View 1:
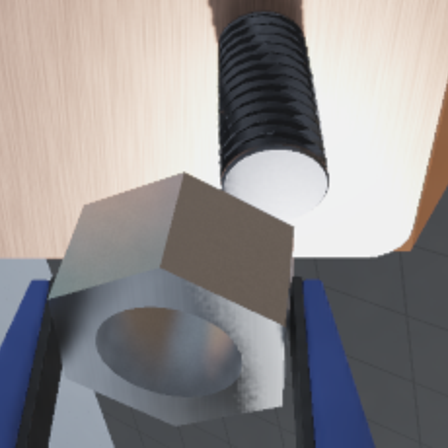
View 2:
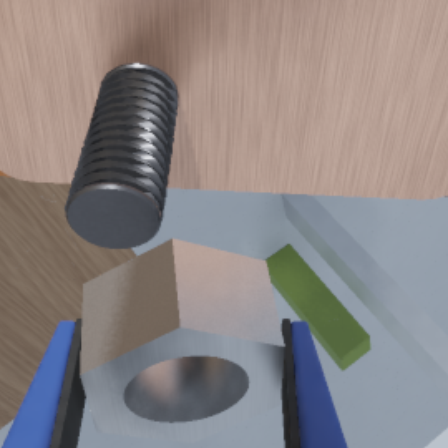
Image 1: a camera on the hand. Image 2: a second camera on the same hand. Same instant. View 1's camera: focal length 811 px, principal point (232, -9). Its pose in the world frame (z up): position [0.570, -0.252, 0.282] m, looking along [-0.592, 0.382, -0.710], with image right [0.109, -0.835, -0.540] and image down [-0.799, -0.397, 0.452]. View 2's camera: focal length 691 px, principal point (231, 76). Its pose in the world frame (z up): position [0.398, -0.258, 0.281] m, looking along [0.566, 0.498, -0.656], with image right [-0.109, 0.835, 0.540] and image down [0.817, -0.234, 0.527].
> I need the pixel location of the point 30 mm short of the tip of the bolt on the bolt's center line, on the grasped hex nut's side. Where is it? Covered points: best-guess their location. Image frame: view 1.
(295, 394)
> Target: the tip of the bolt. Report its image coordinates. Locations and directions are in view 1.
(275, 187)
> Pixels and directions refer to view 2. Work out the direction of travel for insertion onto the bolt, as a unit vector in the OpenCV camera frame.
[0.03, -0.61, 0.79]
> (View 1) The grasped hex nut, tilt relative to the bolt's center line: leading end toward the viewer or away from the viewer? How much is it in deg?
1° away
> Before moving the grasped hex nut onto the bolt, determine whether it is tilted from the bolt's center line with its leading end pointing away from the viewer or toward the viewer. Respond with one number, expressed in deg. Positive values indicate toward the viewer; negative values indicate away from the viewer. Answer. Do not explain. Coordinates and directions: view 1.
-1
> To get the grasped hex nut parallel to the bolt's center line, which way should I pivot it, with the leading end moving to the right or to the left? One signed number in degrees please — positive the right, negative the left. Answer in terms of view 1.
-10
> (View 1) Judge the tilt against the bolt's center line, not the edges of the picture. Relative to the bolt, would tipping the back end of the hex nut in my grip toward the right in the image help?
Yes
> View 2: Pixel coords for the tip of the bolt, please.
(112, 220)
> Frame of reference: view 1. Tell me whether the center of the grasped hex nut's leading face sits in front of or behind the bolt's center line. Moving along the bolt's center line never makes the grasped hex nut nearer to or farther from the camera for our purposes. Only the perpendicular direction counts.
In front
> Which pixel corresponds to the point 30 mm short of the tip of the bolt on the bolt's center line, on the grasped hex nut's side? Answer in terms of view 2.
(73, 404)
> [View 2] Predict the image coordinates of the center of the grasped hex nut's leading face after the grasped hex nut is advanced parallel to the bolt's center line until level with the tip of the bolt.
(186, 232)
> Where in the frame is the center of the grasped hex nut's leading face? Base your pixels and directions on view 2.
(178, 301)
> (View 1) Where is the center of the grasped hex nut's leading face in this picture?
(190, 254)
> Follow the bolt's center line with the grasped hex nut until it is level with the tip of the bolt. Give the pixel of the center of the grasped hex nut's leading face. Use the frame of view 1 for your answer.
(191, 176)
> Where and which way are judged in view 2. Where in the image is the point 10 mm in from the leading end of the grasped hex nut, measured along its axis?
(184, 365)
